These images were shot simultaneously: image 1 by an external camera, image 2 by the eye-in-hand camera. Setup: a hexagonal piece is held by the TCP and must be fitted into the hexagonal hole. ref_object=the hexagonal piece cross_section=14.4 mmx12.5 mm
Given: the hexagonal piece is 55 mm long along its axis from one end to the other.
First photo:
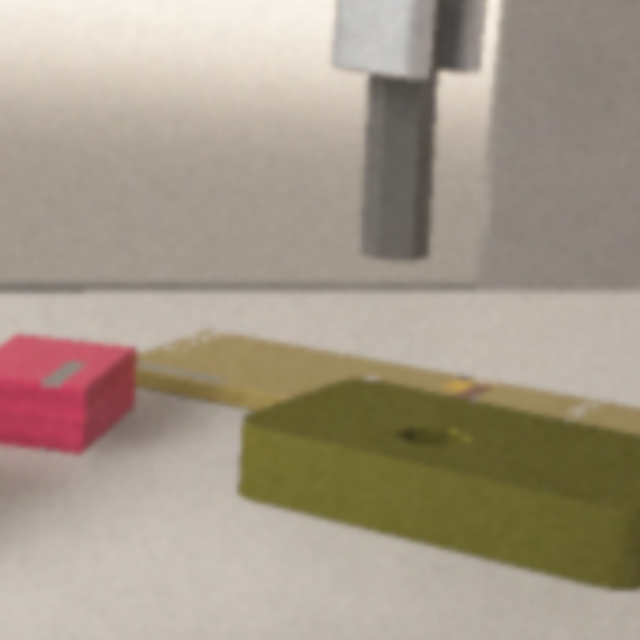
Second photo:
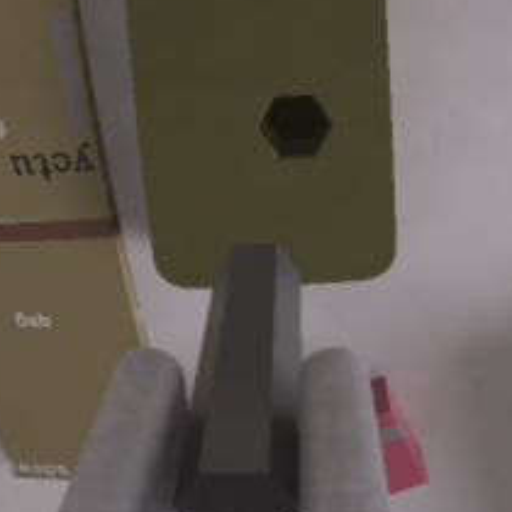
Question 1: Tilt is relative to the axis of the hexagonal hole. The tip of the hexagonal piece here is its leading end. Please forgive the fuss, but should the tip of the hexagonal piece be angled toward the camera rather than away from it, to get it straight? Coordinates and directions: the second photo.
No
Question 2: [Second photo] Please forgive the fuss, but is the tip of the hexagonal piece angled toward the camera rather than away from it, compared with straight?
Yes
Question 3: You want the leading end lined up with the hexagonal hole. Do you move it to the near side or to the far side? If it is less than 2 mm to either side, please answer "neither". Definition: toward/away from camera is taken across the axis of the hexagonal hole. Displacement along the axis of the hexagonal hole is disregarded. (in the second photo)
near side
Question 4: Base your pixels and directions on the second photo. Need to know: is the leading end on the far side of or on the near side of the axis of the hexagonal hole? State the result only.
far side
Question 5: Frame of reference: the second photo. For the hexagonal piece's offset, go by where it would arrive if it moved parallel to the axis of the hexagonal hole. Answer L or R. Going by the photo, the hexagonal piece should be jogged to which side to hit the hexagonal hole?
R
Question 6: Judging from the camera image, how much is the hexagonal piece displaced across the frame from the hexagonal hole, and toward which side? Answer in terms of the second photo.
5.4 mm toward the left
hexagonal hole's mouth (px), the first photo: [433, 436]
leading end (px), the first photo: [394, 255]
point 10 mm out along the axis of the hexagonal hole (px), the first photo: [437, 389]
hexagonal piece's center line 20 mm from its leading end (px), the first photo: [399, 160]
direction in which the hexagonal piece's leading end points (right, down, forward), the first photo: [-0.04, 0.98, 0.21]
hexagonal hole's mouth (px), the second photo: [294, 127]
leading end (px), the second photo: [257, 275]
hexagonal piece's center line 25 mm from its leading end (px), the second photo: [250, 359]
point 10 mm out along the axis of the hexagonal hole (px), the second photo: [294, 141]
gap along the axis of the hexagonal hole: 34.6 mm
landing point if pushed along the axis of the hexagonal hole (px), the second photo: [264, 200]
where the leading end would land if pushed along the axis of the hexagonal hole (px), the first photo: [382, 414]
